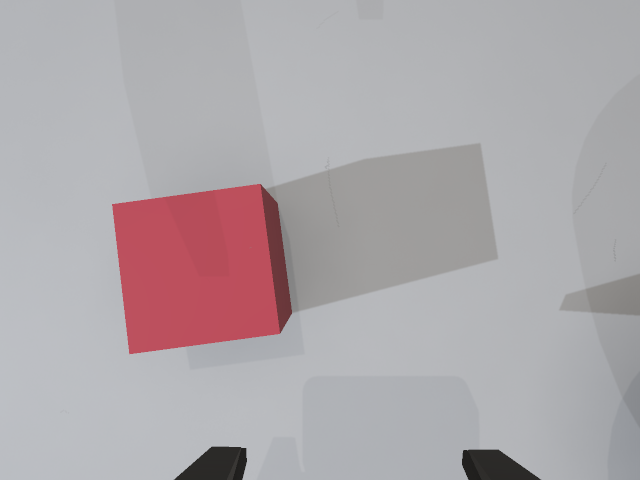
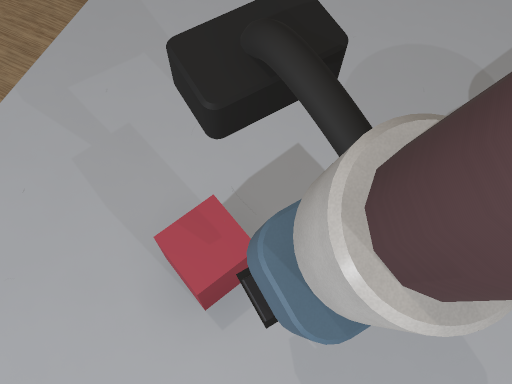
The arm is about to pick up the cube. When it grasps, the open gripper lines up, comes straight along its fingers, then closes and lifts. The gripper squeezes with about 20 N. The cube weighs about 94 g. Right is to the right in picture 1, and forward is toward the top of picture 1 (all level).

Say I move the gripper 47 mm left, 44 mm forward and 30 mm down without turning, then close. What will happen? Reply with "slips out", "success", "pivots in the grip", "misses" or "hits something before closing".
success

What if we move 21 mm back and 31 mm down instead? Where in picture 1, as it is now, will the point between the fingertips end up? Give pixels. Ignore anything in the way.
(347, 475)
